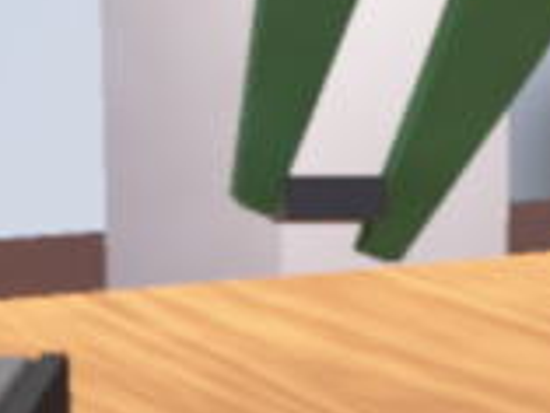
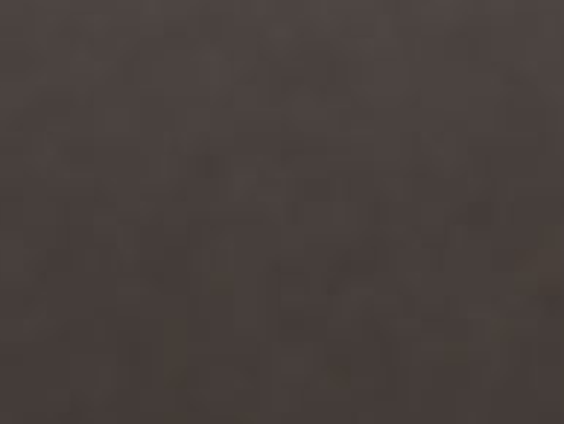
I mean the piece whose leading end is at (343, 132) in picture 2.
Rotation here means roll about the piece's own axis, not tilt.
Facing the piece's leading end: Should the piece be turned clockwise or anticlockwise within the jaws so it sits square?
clockwise
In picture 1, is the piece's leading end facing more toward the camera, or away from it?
toward
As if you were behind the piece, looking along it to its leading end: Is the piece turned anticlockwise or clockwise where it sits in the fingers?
clockwise
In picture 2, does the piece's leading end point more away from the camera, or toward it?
away
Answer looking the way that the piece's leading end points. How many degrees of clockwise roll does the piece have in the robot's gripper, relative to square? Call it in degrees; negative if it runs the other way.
22
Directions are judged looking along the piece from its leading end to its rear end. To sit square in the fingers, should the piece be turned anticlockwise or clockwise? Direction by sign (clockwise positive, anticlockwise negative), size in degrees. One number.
22
